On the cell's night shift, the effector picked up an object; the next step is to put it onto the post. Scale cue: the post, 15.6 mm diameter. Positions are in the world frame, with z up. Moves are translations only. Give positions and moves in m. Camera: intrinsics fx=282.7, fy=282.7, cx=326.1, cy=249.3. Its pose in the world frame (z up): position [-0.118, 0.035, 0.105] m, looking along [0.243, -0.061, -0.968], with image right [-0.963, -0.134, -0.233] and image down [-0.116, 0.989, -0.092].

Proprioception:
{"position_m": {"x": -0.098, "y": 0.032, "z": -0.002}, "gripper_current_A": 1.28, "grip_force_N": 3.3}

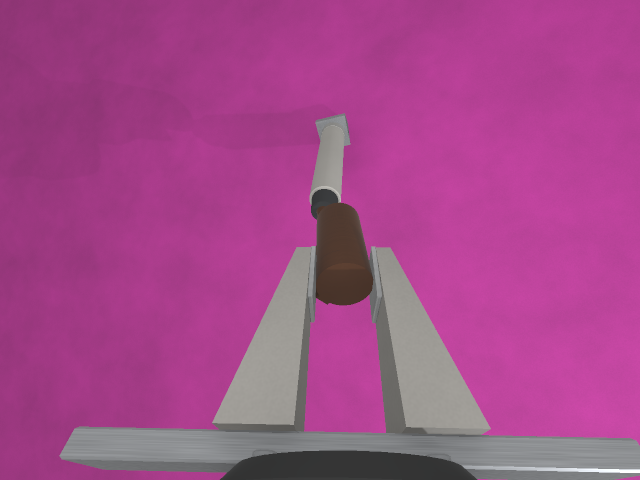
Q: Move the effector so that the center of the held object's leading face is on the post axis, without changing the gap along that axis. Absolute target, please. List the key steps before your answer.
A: Now at {"x": -0.098, "y": 0.032, "z": -0.002}
Move by {"x": 0.010, "y": 0.009, "z": -0.007}
x: -0.098 + 0.010 = -0.088
y: 0.032 + 0.009 = 0.041
z: -0.002 - 0.007 = -0.009
=> {"x": -0.088, "y": 0.041, "z": -0.009}
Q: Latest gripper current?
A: 1.28 A
